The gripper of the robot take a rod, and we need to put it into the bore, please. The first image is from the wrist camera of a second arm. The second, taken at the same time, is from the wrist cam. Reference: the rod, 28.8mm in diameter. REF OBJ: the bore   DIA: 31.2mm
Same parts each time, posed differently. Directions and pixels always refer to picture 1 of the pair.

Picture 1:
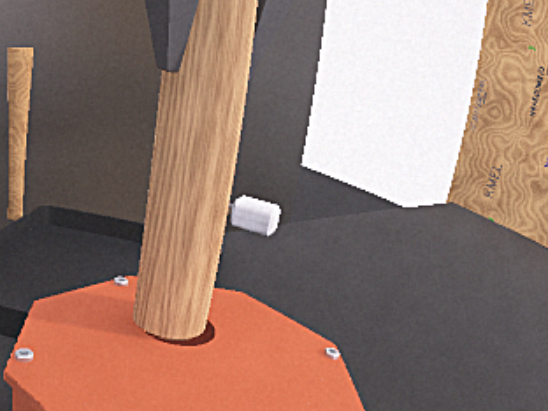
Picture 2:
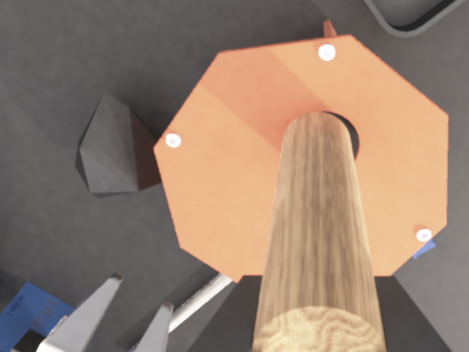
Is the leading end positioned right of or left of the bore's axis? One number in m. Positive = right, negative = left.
-0.0034
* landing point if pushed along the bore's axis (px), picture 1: (168, 324)

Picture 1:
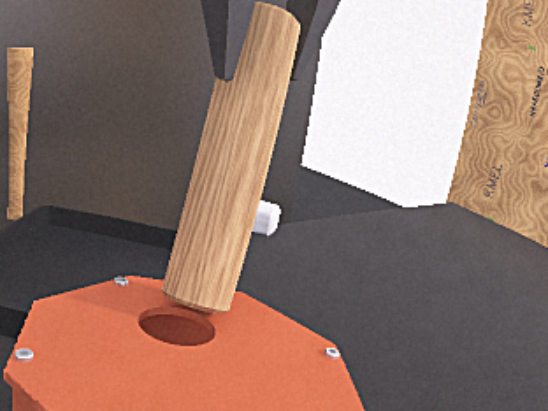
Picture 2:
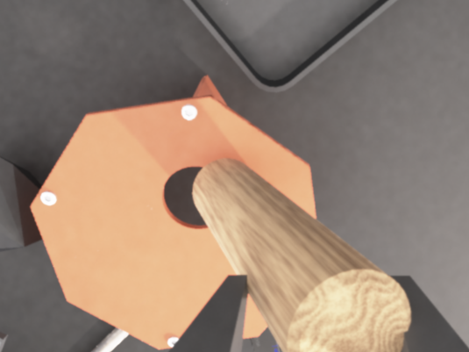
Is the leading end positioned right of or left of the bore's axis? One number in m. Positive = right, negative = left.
+0.0052
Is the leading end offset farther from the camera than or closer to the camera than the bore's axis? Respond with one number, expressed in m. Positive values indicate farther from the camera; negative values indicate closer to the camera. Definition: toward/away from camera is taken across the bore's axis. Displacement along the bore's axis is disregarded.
+0.0134
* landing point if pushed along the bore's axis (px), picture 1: (192, 312)

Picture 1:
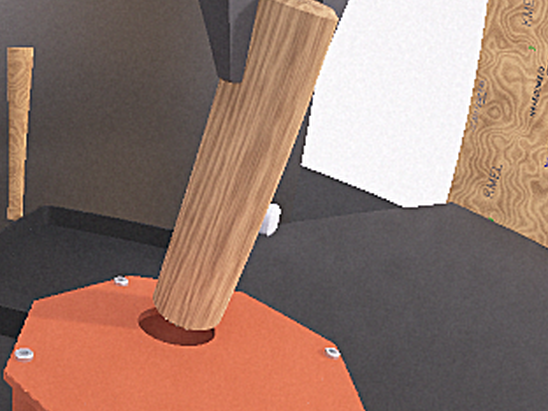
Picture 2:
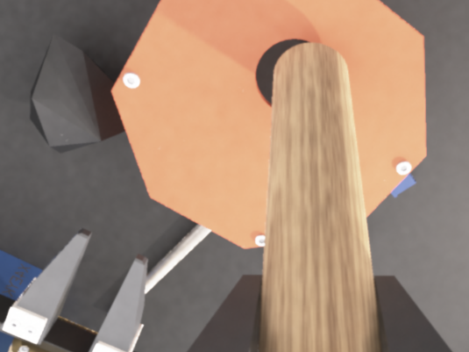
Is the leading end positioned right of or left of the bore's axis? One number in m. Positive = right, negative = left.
+0.0025
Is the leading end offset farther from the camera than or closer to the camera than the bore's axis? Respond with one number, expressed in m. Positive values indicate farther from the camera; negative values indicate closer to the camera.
+0.0068
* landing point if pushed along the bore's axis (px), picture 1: (184, 318)

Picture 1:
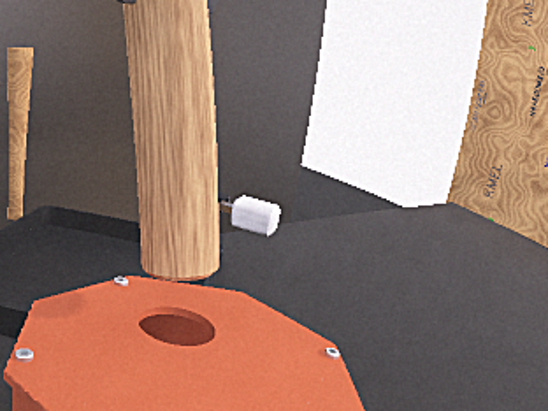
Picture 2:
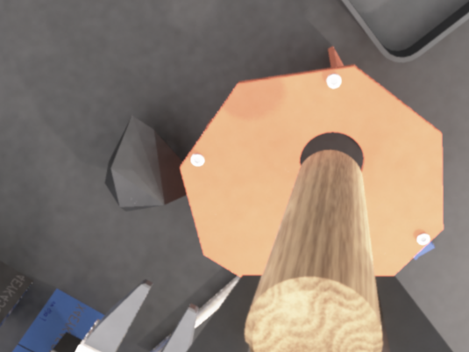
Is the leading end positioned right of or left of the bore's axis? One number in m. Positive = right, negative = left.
-0.0023
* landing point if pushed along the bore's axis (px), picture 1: (171, 324)
